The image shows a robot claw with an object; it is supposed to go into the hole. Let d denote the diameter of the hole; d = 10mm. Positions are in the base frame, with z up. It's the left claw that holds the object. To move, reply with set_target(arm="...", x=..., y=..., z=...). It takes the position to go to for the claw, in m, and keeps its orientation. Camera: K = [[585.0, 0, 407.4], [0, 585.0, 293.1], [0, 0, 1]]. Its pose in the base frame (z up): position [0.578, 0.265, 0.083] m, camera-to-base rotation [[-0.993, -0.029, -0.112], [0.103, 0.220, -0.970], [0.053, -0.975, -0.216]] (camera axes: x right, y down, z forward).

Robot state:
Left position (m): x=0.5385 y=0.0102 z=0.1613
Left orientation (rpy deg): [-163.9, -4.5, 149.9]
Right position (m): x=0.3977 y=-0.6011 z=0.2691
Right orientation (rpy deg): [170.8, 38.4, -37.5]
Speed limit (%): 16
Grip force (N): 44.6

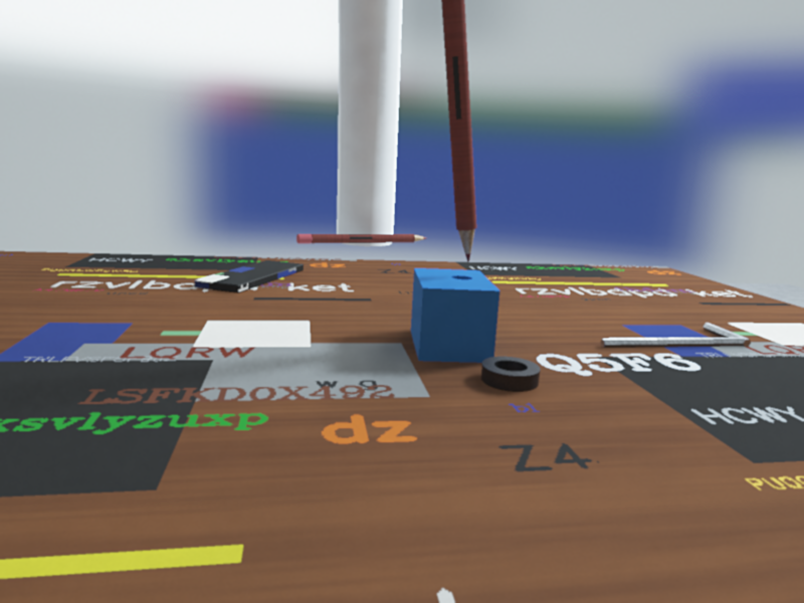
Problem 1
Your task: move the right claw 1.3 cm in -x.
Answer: set_target(arm="right", x=0.3847, y=-0.6011, z=0.2691)
